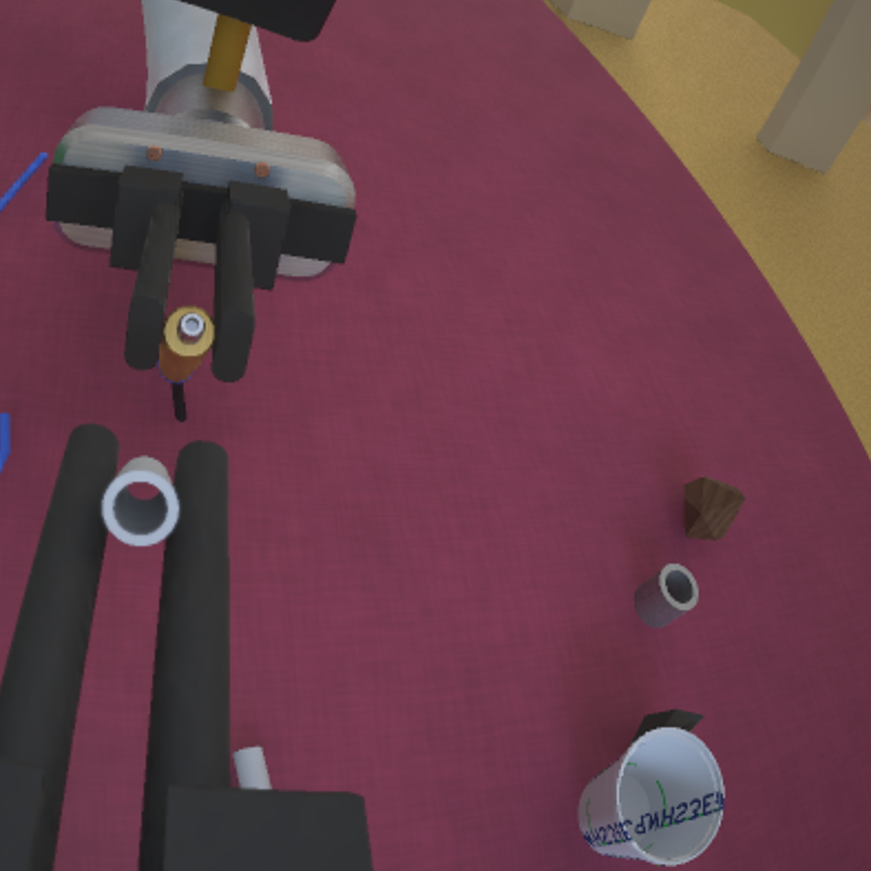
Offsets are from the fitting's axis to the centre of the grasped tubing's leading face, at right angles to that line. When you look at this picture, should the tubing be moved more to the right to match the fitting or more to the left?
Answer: right
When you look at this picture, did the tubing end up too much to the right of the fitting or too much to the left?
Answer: left
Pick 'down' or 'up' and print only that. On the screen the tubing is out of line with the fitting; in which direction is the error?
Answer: down
